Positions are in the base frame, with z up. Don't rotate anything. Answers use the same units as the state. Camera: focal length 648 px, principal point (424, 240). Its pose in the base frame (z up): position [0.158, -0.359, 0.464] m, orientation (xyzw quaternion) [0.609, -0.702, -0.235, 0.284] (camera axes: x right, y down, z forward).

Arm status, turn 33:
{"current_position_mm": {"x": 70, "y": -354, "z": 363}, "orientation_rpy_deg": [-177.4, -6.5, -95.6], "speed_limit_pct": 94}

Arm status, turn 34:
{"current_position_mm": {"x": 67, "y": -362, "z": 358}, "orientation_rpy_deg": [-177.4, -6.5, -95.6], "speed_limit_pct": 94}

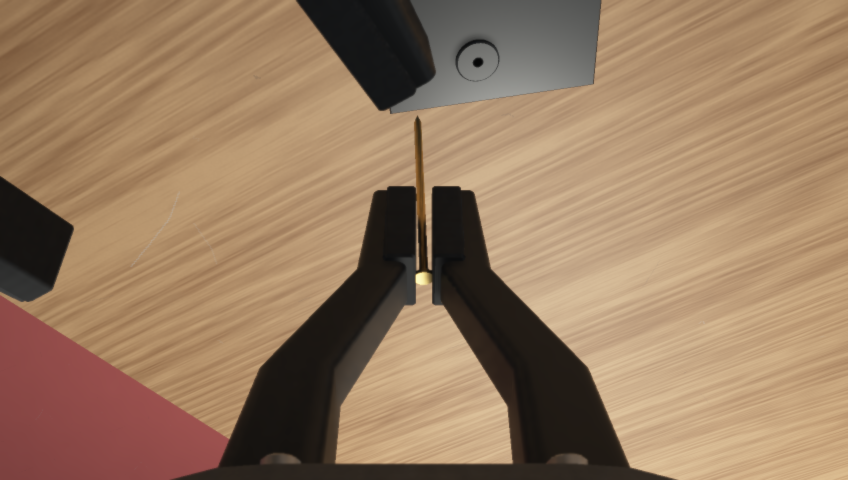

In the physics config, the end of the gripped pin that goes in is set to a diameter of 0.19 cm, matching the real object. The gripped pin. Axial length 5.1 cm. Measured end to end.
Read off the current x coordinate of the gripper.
67
